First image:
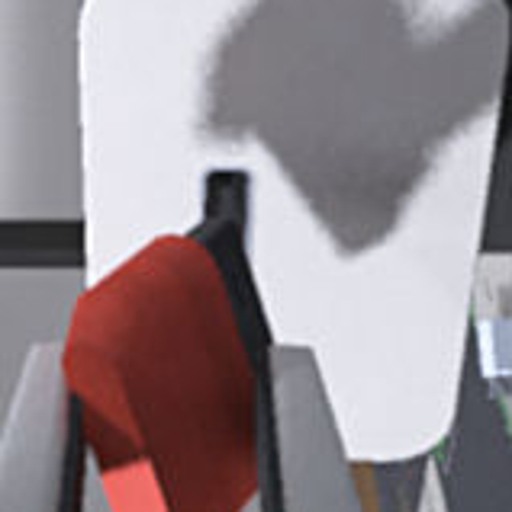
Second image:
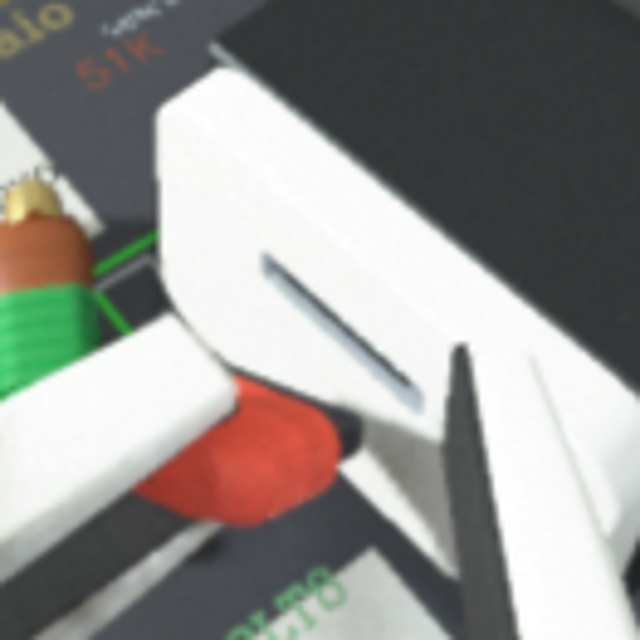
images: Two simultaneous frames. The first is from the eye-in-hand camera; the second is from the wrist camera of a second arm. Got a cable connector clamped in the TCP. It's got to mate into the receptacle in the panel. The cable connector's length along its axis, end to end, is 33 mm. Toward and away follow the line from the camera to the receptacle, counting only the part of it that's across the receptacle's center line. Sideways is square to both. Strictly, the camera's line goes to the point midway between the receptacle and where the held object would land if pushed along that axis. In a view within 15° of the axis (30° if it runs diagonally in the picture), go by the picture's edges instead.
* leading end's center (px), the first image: (250, 320)
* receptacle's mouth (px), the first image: (225, 261)
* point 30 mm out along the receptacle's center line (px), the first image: (234, 389)
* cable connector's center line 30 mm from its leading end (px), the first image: (129, 438)
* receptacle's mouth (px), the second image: (338, 329)
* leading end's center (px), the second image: (268, 400)
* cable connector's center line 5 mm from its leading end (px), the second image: (249, 407)
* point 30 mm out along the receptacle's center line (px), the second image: (196, 450)
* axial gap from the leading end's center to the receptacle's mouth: 0.0152 m
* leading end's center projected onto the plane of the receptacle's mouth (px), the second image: (338, 340)
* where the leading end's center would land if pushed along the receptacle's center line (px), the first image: (244, 261)
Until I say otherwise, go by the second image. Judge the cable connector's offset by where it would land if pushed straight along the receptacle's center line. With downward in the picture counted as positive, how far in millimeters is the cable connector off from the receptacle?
+1.2 mm
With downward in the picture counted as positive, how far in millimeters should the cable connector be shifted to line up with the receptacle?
-1.2 mm
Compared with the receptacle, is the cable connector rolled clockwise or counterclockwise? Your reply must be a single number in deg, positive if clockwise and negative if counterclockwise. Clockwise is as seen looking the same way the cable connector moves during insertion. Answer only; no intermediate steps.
-22
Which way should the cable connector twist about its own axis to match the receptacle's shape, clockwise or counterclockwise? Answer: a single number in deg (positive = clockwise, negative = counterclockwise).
22
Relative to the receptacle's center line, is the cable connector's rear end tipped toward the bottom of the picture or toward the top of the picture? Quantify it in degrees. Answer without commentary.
up, 11°
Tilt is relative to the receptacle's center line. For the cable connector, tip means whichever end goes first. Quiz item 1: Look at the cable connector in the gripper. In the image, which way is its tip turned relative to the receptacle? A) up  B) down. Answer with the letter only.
B
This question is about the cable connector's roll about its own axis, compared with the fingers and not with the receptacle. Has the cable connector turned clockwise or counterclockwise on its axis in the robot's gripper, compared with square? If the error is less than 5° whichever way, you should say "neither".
counterclockwise
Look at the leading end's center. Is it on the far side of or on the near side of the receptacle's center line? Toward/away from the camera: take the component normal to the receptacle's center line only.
far side
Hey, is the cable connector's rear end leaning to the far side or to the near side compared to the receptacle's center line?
near side
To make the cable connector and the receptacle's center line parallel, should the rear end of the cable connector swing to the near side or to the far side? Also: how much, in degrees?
far side, 33°
